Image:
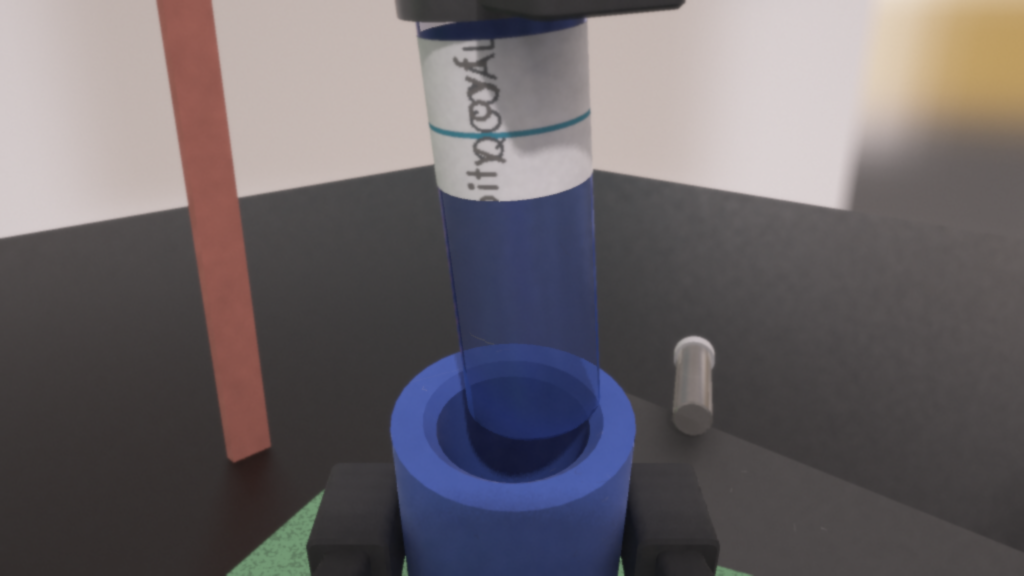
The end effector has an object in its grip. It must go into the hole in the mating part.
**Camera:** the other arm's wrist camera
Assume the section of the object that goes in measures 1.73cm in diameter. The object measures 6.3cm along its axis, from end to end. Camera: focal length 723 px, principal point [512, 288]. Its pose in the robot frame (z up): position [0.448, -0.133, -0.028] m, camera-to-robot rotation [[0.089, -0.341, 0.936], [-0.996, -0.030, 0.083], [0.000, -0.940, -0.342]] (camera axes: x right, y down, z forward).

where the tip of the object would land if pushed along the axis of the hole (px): [534, 408]
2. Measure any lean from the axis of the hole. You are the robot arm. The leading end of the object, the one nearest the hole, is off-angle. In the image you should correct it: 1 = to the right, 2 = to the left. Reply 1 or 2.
2
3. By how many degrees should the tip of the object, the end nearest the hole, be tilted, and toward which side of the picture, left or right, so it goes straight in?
5° to the left
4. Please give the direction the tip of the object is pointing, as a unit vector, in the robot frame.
[0.13, -0.07, -0.99]
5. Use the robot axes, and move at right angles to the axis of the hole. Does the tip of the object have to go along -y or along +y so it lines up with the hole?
+y
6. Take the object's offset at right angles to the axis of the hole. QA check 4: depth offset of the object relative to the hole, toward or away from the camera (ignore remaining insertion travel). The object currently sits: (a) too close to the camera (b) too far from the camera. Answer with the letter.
b
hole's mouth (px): [513, 415]
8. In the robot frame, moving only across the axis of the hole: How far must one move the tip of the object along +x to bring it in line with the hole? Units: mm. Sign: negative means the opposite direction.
-1.7
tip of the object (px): [534, 402]
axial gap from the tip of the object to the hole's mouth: 1.0 mm
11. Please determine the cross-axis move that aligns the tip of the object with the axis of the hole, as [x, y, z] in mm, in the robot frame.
[-1.7, 2.6, -0.3]
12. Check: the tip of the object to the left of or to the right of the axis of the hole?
right
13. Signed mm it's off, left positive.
-2.7 mm
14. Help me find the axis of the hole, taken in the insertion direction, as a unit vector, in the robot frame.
[0.21, 0.02, -0.98]
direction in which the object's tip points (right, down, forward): [0.08, 0.89, 0.45]
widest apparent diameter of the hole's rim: 155 px
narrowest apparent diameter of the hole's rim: 105 px
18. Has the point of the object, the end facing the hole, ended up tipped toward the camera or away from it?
Toward the camera
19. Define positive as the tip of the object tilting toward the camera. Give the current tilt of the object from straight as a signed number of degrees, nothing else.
5
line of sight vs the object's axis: 54°
